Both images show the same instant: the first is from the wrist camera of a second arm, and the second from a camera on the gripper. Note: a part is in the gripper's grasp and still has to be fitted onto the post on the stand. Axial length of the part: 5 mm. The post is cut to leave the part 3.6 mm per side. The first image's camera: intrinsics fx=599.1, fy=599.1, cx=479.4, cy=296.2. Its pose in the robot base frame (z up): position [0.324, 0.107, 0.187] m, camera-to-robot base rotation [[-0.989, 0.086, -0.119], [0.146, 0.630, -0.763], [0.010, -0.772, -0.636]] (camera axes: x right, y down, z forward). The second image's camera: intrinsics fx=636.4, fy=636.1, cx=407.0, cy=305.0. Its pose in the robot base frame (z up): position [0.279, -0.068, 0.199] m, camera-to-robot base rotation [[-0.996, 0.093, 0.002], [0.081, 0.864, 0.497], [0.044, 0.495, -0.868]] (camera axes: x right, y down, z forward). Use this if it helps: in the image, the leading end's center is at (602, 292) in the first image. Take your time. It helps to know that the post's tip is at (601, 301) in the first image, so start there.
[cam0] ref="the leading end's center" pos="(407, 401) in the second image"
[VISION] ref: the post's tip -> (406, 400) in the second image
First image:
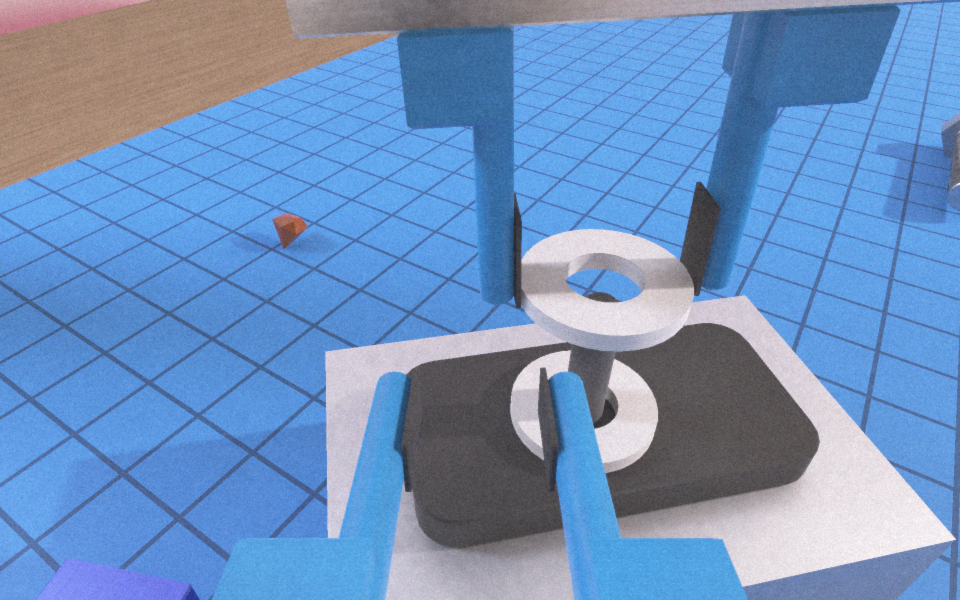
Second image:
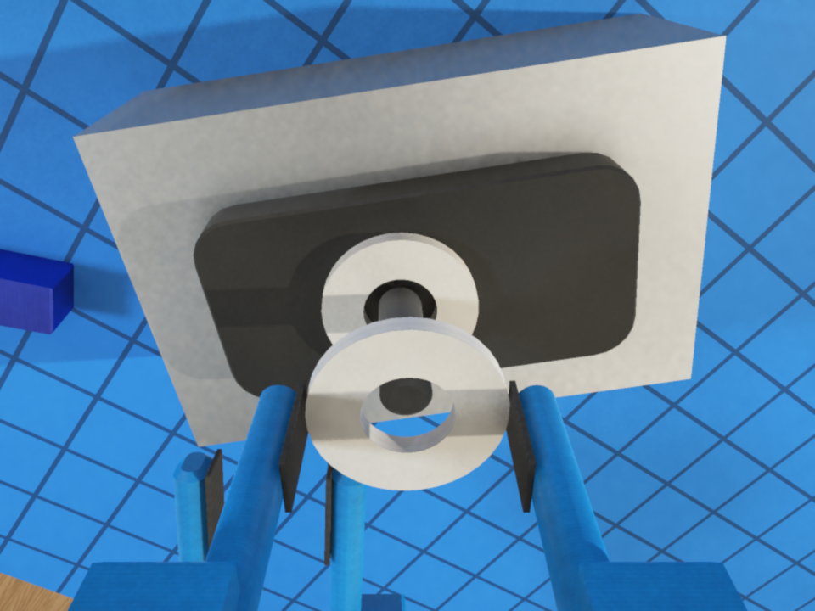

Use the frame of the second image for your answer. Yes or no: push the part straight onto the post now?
Yes. It's lined up and straight, so slide it straight on.
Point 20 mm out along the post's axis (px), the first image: (615, 226)
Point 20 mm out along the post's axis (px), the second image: (411, 475)
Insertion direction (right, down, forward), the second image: [-0.04, -0.50, 0.87]
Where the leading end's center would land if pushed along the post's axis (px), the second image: (406, 395)
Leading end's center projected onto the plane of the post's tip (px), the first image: (600, 298)
